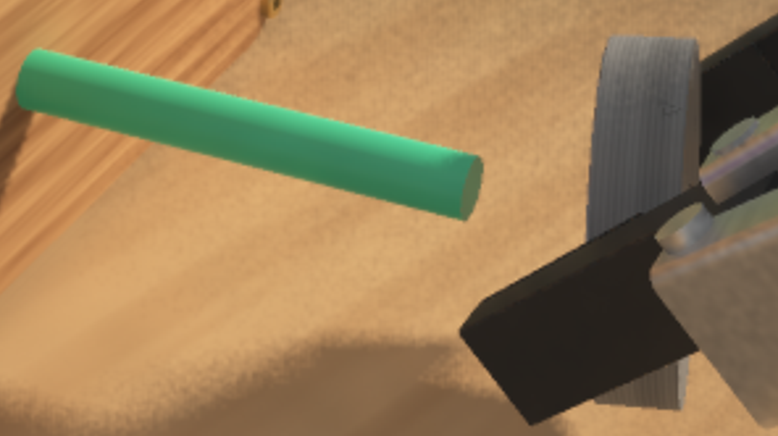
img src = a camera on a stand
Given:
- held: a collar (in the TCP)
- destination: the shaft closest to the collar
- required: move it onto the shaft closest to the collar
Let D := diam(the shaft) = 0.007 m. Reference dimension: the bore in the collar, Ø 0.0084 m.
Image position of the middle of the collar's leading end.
(603, 216)
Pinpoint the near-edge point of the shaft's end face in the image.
(463, 186)
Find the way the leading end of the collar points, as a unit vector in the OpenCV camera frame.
[-0.98, -0.03, 0.21]
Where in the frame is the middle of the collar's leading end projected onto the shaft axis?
(601, 221)
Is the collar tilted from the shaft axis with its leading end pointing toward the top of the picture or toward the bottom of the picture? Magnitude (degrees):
Down, 10°
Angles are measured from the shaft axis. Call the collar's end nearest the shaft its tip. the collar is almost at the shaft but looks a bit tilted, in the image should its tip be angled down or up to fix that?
its tip should be angled up.
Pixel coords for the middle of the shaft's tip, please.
(472, 188)
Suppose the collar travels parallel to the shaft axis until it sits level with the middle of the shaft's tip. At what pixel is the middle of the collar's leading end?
(474, 184)
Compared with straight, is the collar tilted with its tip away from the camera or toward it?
It's tilted with its tip toward the camera.
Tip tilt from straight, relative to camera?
5° toward the camera.
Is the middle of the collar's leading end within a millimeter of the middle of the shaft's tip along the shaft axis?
No
